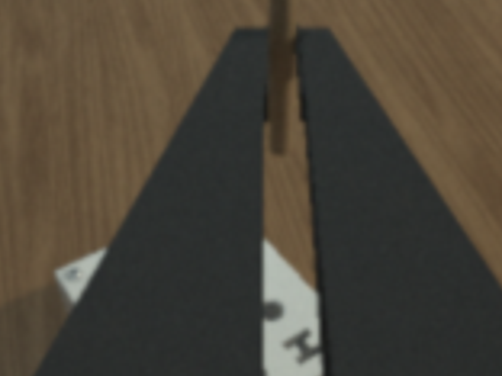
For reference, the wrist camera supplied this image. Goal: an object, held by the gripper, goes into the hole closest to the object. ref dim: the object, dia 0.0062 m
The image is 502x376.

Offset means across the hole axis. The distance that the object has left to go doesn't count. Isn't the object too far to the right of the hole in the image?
Yes
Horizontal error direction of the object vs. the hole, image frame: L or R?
R
